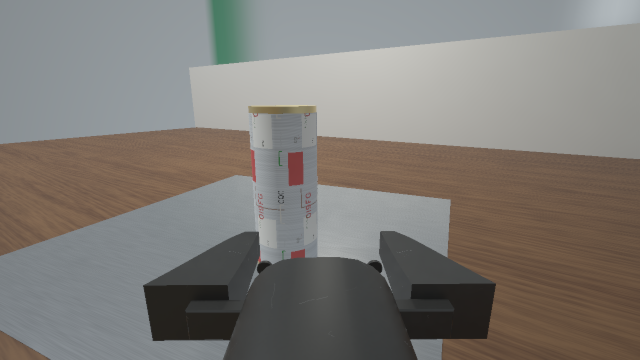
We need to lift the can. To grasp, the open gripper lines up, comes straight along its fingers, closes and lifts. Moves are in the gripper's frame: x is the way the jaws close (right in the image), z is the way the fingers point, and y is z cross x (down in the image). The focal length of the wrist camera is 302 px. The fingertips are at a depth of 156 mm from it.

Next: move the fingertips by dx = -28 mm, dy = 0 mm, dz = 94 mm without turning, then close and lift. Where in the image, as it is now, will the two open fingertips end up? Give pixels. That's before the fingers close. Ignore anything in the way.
(247, 190) and (323, 190)

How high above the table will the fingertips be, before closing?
67 mm

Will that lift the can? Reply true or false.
true
